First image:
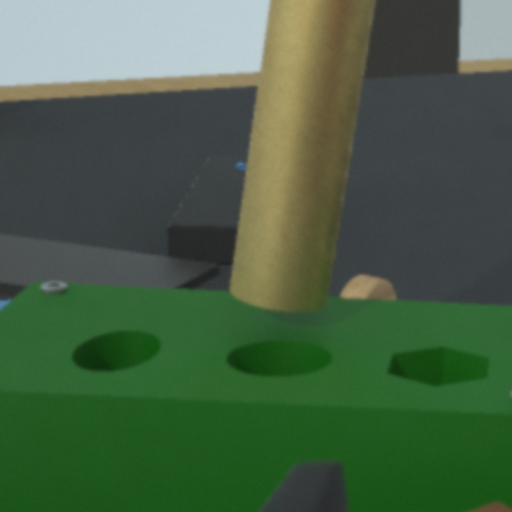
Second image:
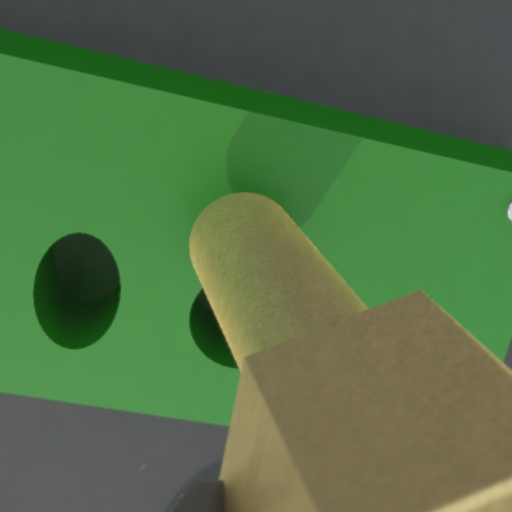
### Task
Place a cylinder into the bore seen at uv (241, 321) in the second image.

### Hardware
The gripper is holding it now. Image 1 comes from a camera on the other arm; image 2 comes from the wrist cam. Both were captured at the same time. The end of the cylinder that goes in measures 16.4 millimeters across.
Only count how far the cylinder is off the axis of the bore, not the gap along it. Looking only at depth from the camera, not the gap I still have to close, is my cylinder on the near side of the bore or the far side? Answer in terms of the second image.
It's on the near side.

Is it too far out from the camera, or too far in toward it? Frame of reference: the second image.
Too far in toward the camera, 14.6 mm.

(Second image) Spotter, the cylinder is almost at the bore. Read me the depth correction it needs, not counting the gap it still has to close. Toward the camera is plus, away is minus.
-14.6 mm

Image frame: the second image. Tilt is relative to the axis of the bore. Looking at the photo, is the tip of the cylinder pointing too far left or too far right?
It's pointing too far left.

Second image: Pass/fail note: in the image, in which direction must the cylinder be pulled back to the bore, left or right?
Left
